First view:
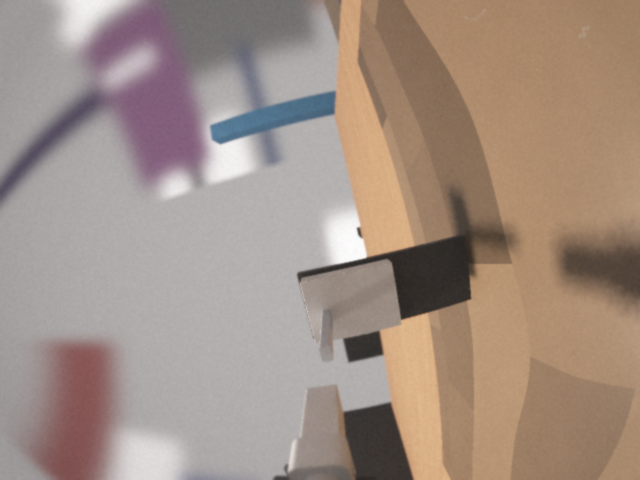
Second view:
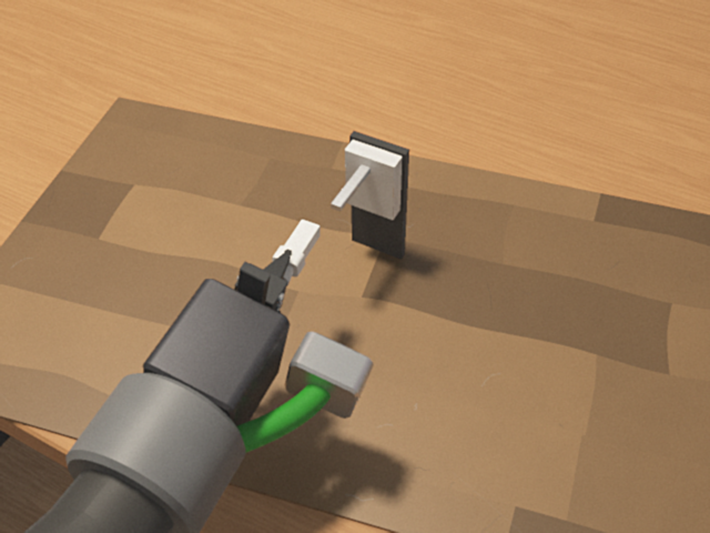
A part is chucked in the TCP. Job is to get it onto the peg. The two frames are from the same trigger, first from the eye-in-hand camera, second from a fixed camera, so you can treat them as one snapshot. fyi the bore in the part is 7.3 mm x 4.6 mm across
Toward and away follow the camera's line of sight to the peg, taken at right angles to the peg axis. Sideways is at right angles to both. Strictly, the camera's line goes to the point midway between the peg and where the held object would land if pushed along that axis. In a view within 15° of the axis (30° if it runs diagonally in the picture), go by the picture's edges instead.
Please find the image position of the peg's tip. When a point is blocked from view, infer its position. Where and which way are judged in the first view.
(326, 354)

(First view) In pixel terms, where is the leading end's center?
(325, 400)

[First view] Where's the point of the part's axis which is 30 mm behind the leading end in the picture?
(324, 476)

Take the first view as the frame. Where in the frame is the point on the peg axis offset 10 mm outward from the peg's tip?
(325, 368)

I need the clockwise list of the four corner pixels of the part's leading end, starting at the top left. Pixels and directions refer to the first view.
(305, 387), (336, 383), (343, 412), (314, 416)

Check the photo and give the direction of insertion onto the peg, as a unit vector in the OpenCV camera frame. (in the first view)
[0.02, -0.09, 1.00]

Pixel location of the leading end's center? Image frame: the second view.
(311, 227)

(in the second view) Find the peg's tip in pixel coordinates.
(335, 207)

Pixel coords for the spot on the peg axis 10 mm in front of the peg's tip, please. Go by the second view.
(327, 218)

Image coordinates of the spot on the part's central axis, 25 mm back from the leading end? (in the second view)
(291, 256)

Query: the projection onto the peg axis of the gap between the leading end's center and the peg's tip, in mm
22.2 mm

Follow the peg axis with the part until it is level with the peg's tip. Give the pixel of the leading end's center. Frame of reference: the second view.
(329, 204)

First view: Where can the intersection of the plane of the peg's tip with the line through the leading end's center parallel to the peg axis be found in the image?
(326, 364)

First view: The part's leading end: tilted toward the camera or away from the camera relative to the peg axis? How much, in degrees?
Away, 4°

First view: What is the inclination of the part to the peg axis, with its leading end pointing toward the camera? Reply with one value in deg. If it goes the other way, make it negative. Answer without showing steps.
-4

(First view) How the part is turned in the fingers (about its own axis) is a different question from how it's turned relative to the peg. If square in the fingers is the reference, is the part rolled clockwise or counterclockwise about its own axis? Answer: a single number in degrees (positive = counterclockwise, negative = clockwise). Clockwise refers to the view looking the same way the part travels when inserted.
+12

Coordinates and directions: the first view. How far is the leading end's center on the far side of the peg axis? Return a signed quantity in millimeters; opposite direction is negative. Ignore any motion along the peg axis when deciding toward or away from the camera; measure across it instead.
+4.5

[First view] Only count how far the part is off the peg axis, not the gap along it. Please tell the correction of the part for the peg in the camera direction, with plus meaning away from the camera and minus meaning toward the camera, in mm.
-4.5 mm

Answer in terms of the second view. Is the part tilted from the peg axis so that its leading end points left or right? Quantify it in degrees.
Left, 4°
